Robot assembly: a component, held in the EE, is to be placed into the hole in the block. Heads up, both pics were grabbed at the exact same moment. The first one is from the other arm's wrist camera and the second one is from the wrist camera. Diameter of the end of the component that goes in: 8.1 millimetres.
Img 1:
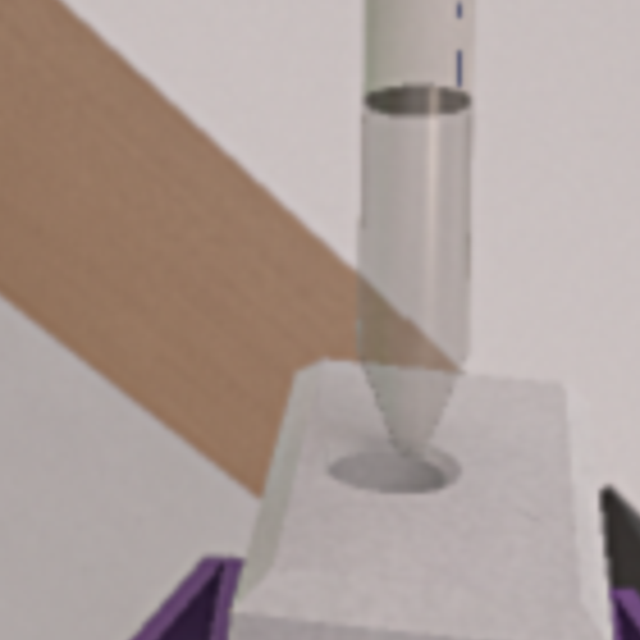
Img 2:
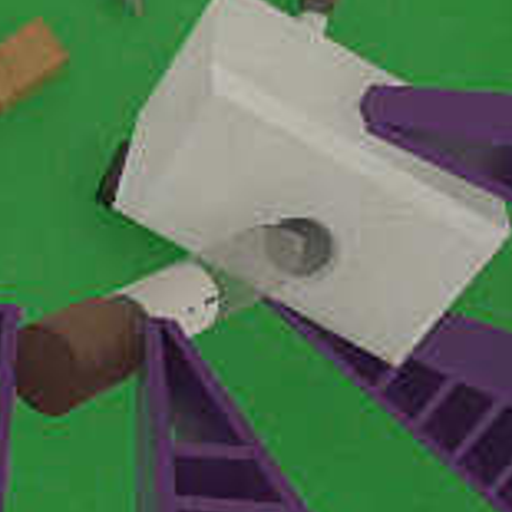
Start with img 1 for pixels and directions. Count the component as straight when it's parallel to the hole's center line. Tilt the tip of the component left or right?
Left
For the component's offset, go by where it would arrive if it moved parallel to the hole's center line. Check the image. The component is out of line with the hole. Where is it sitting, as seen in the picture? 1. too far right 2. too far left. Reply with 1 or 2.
1
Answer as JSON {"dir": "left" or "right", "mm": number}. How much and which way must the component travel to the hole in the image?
{"dir": "left", "mm": 1.4}
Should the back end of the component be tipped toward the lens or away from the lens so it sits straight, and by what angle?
Toward the lens, 29°
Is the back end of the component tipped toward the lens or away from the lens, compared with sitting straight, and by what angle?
Away from the lens, 29°
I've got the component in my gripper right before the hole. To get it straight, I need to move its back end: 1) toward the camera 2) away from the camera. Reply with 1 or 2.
1
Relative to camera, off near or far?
Far
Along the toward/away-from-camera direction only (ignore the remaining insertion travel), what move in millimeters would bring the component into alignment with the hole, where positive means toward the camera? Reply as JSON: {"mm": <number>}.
{"mm": 1.0}
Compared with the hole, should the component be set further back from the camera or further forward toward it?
Further forward
